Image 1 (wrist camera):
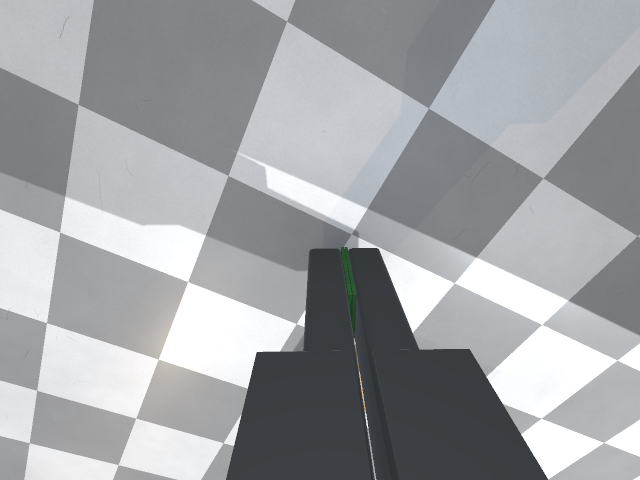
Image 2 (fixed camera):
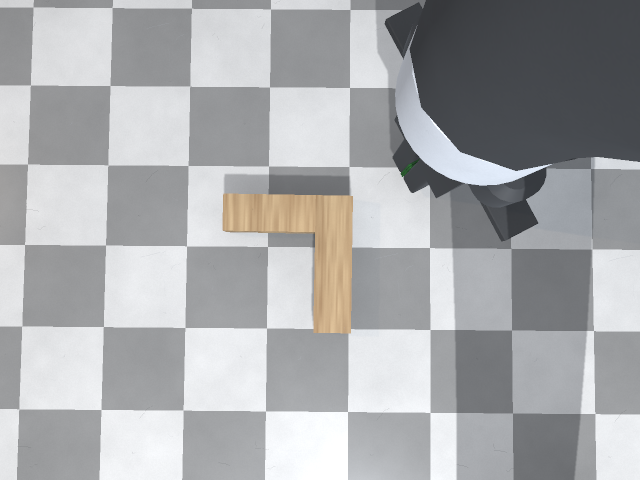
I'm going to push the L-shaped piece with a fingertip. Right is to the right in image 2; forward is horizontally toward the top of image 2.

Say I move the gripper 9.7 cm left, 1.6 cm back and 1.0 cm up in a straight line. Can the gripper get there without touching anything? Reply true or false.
false
